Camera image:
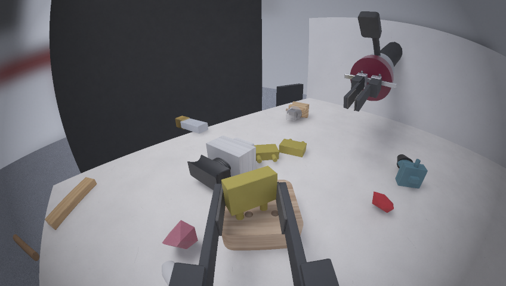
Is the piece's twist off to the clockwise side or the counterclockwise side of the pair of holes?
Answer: counterclockwise

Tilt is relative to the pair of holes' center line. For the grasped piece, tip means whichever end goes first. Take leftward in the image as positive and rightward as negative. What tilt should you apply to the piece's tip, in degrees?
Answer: 2°

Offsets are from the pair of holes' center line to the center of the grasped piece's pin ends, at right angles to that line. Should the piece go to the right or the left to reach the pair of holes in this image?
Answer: The right

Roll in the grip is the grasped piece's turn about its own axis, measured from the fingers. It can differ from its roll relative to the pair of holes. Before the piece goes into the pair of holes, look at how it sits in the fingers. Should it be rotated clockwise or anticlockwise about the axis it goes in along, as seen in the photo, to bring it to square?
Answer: It should be rotated clockwise.

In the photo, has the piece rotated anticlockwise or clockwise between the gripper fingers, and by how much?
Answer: It has rotated 25° anticlockwise between the fingers.

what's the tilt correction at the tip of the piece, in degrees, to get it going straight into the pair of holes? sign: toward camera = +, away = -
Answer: -3°

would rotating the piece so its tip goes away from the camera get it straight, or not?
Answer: yes
